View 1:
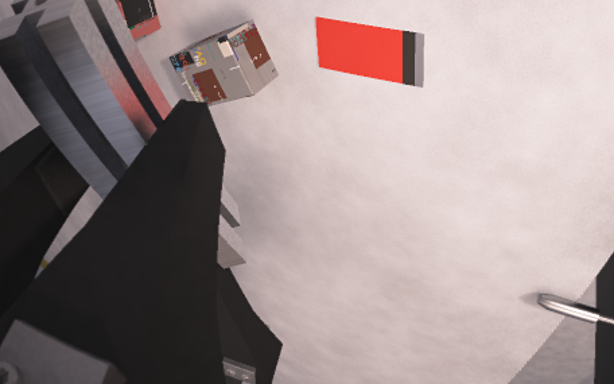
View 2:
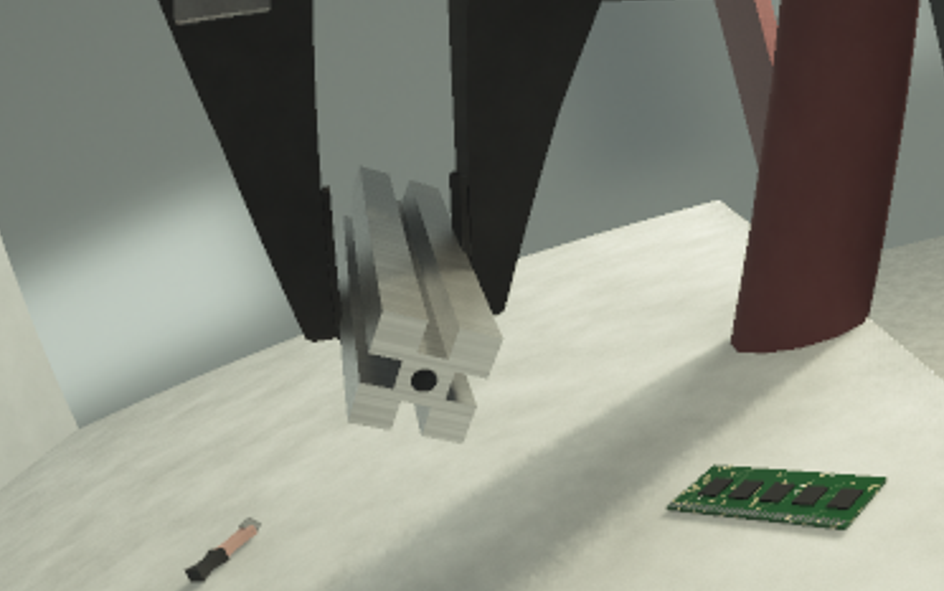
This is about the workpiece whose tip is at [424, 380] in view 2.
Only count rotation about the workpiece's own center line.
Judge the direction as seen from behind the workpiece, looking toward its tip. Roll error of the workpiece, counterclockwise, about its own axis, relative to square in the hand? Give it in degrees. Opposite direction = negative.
22
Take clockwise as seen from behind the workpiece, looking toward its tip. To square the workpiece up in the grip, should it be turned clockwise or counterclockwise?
Clockwise
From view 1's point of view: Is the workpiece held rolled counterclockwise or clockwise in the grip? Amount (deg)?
22° counterclockwise
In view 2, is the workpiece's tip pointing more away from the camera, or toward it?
Toward
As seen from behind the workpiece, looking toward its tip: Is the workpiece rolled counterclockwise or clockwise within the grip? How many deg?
22° counterclockwise
